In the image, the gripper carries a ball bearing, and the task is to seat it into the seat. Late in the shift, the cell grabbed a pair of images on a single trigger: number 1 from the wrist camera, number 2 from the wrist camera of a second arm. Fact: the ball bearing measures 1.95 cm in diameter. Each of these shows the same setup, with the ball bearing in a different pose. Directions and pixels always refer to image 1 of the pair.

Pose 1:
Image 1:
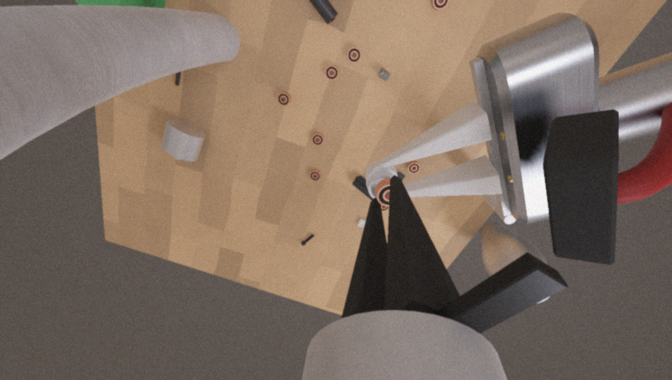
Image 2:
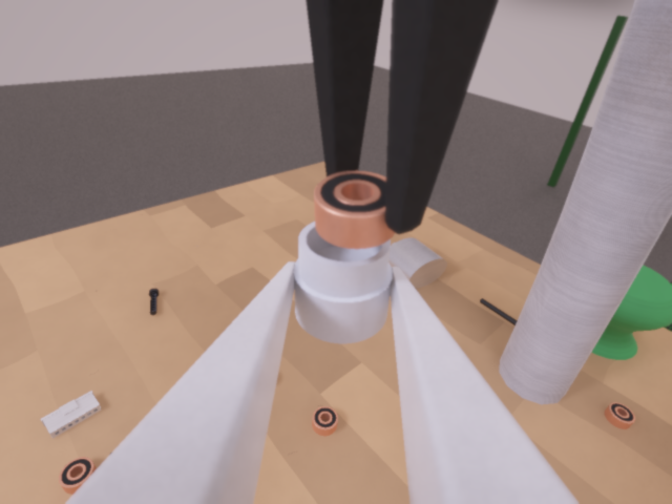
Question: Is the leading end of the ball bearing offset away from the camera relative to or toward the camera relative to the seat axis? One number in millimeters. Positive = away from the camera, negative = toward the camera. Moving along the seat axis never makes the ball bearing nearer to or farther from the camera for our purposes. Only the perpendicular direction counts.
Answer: -3

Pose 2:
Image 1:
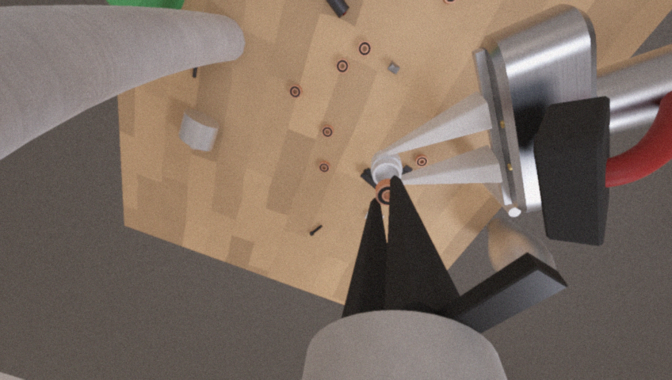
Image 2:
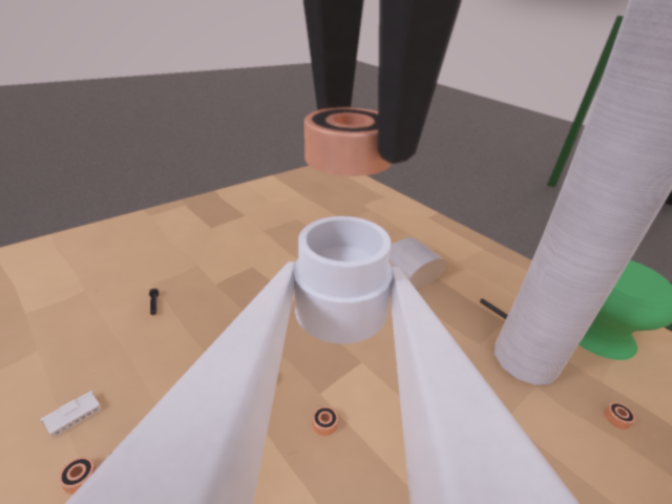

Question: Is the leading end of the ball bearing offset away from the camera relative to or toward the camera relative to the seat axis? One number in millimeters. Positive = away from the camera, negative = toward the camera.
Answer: 0

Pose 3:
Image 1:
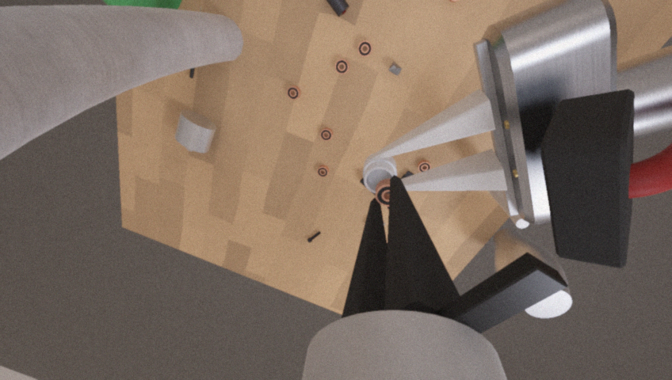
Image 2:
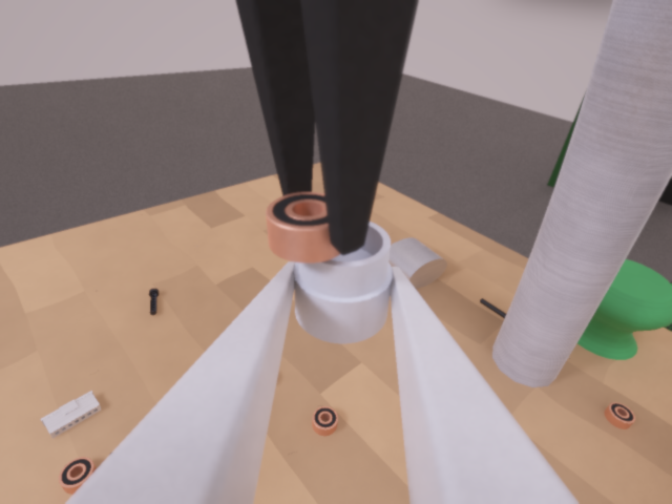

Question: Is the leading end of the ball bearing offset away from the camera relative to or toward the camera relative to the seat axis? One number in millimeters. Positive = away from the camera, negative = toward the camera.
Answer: 7

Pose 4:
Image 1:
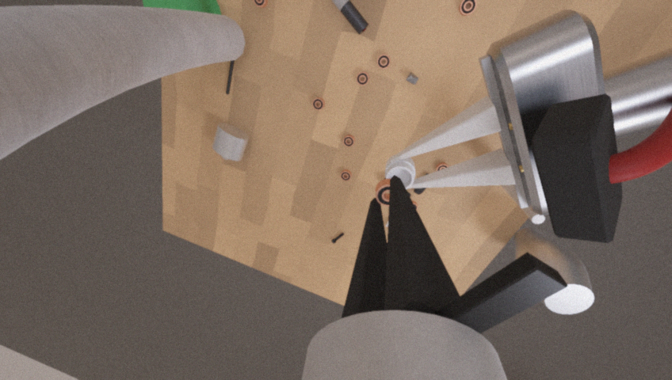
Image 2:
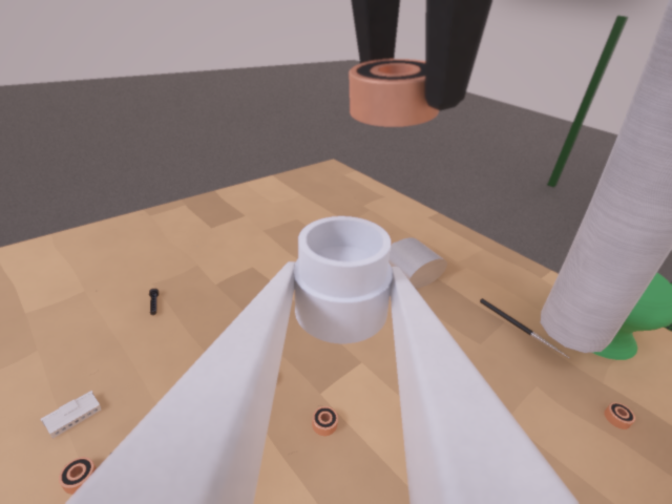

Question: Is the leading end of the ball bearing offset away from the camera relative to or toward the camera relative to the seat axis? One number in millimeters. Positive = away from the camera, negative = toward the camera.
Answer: -7

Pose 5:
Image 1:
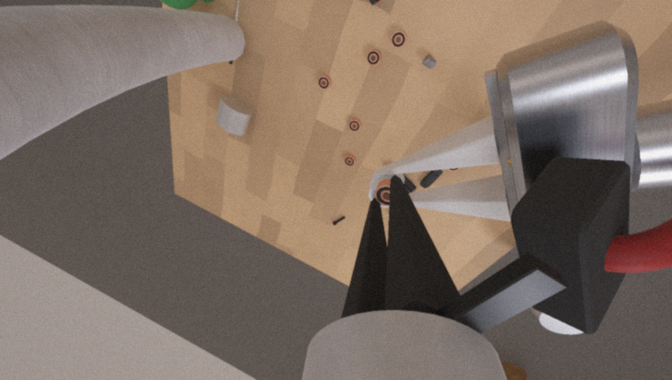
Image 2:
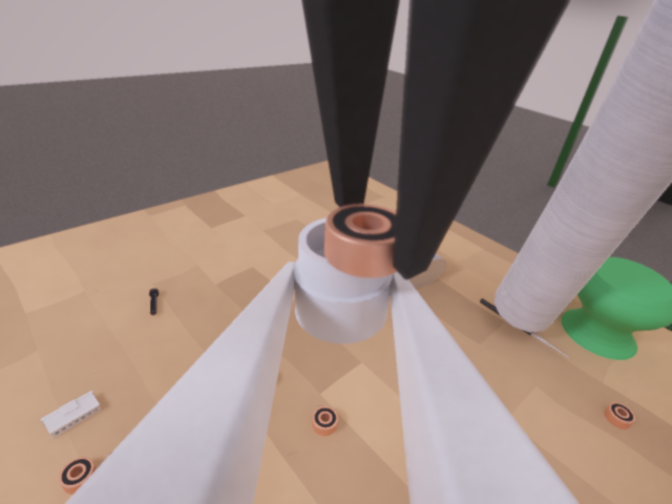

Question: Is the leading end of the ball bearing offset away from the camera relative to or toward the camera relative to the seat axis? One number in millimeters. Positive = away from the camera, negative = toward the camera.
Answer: -8
